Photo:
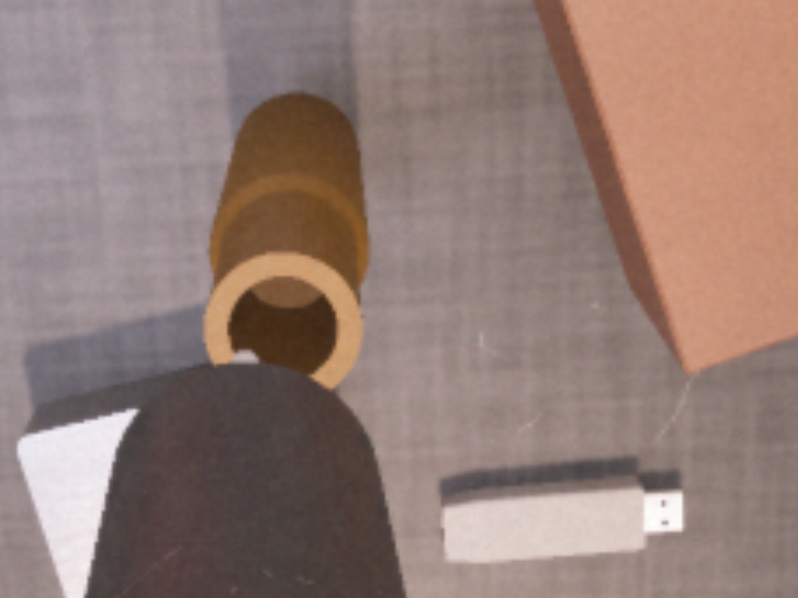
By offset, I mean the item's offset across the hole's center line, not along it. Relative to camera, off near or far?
Near

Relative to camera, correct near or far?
Far

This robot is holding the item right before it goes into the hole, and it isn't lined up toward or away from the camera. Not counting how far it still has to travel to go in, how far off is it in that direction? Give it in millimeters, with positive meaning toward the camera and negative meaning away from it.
+8.1 mm

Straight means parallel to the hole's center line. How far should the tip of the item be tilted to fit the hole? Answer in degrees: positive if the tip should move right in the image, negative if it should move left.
+2°

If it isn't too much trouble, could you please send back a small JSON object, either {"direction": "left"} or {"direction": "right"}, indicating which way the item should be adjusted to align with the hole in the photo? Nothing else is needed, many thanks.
{"direction": "right"}

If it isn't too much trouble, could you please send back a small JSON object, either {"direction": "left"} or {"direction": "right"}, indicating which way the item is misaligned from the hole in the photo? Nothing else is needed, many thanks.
{"direction": "left"}
